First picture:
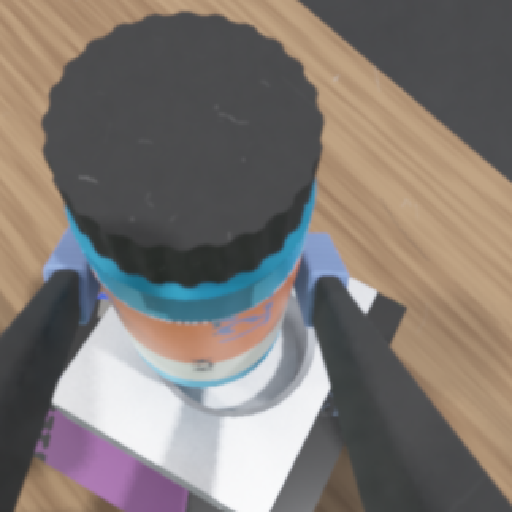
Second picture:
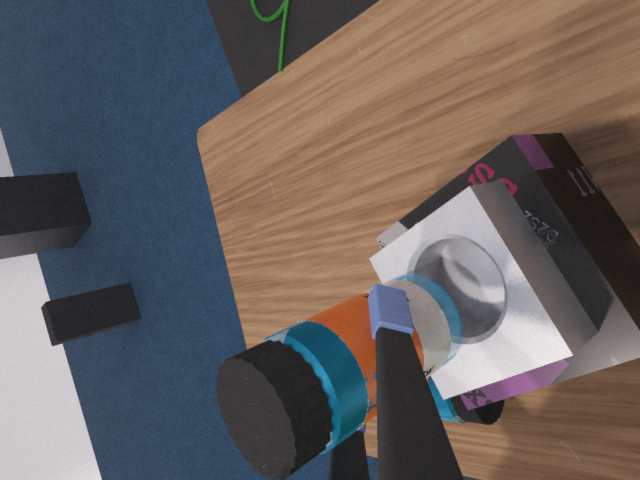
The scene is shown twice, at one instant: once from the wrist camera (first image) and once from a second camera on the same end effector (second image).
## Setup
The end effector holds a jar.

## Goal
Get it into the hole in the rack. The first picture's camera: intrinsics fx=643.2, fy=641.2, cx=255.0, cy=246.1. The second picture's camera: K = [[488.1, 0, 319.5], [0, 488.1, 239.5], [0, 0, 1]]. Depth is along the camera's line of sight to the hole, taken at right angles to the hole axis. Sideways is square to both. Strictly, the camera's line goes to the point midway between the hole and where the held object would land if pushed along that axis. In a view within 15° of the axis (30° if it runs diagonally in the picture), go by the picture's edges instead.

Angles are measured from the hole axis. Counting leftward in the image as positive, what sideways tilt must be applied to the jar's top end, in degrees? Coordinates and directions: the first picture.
-3°
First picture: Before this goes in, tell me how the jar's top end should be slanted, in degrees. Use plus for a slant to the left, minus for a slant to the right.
-3°
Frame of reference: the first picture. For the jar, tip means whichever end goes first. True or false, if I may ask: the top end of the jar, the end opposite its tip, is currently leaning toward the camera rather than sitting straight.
True
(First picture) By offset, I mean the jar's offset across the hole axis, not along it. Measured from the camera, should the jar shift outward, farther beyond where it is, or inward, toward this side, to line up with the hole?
Outward
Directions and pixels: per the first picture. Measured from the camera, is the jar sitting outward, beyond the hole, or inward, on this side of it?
Inward
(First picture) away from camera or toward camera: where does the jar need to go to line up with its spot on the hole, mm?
away from camera, 1.8 mm
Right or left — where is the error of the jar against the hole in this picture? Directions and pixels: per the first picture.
Left
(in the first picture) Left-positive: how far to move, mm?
-6.8 mm
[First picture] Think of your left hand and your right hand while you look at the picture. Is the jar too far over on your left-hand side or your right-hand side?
It's too far over on the left-hand side.
